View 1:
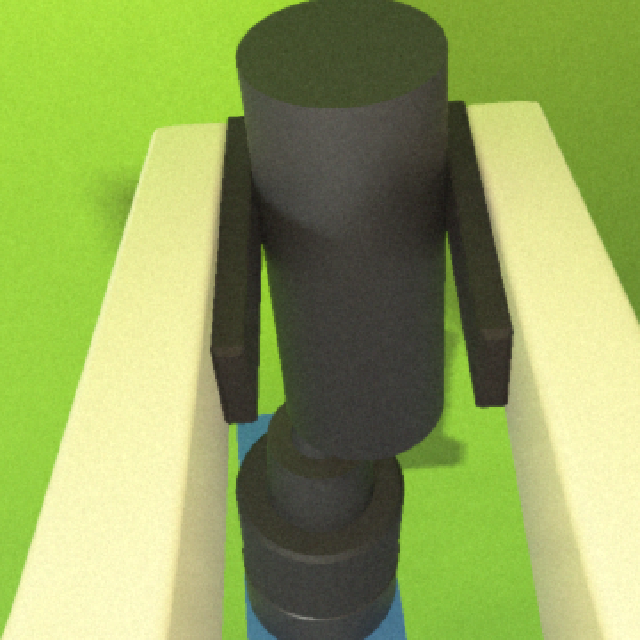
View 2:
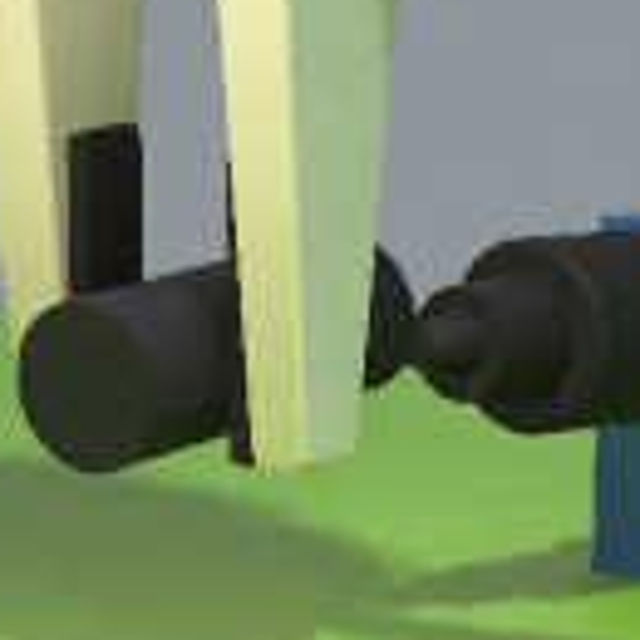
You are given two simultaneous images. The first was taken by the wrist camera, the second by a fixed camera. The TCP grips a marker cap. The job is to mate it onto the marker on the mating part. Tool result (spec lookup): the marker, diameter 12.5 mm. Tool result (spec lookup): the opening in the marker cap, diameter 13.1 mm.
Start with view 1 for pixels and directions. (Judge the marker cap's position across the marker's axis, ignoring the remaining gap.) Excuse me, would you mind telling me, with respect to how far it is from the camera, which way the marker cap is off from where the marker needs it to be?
Too near the camera
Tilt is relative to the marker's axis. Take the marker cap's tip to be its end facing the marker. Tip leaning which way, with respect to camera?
Toward the camera.
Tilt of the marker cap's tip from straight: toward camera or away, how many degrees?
Toward, 6°
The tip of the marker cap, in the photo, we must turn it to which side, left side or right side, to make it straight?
left
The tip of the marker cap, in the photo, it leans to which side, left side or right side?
right
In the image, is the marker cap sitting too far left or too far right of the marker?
Right
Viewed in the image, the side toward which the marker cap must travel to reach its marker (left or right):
Left
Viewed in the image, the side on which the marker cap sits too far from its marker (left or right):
Right
